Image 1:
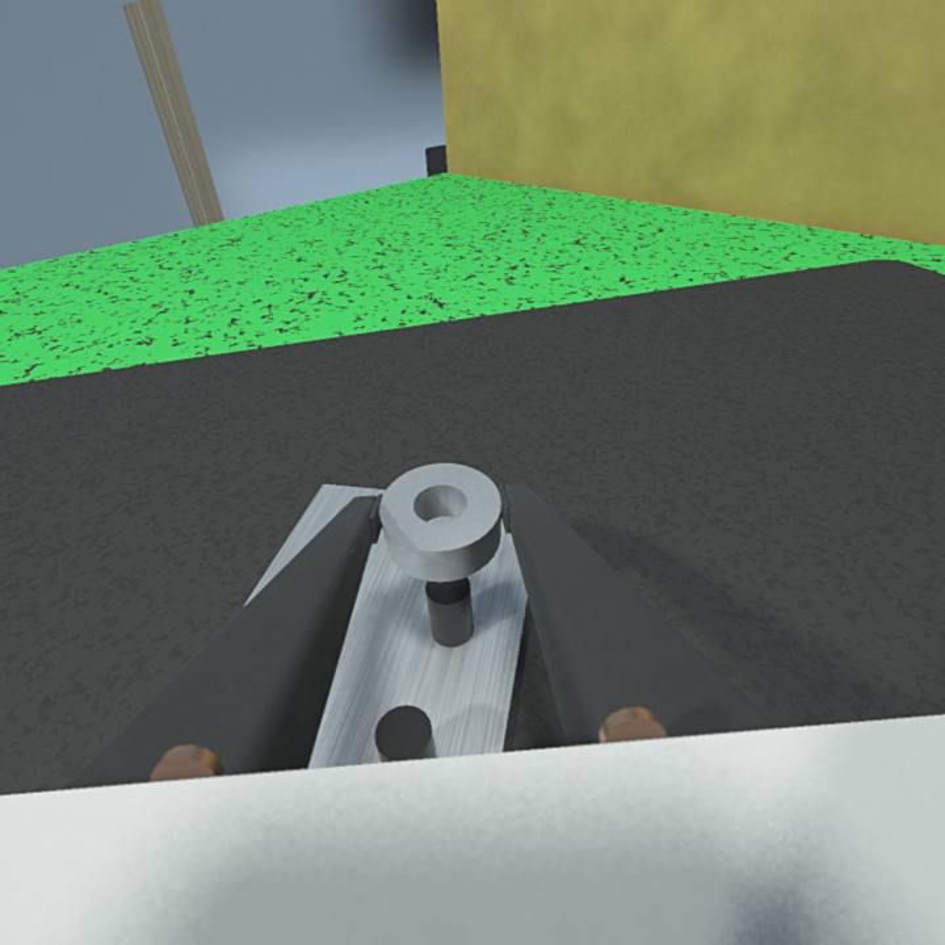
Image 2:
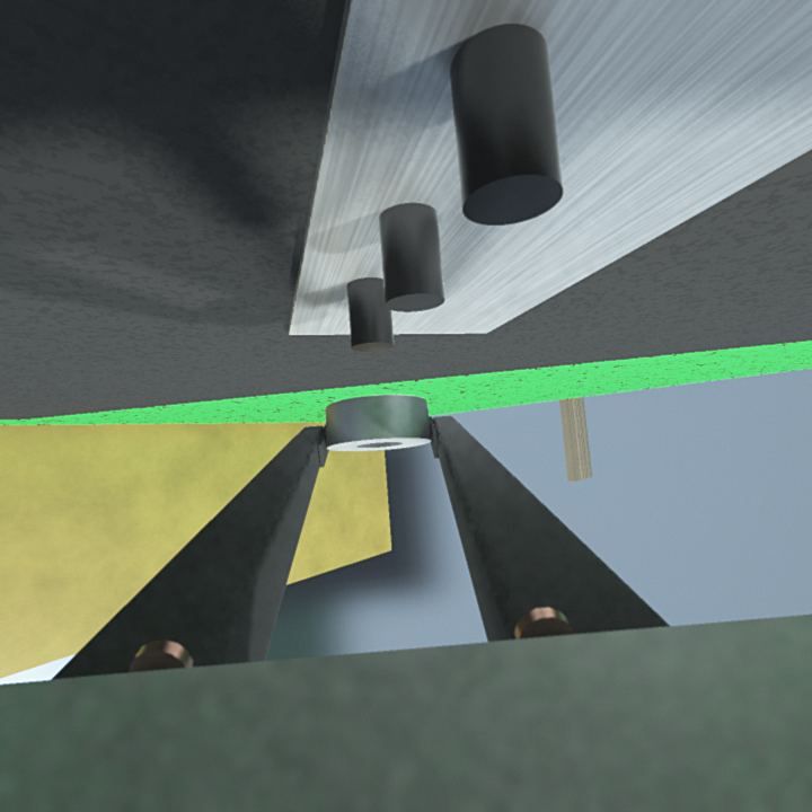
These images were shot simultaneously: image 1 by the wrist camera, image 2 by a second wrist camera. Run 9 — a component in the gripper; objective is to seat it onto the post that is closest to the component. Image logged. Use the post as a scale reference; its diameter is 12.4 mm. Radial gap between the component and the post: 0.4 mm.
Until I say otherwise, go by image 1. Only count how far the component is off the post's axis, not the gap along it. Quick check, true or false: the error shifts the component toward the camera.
False
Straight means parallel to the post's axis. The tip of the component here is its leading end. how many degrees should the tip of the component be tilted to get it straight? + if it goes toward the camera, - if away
+5°
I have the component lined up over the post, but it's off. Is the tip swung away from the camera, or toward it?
Away from the camera.
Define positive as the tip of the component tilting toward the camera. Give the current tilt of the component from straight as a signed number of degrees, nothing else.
-5
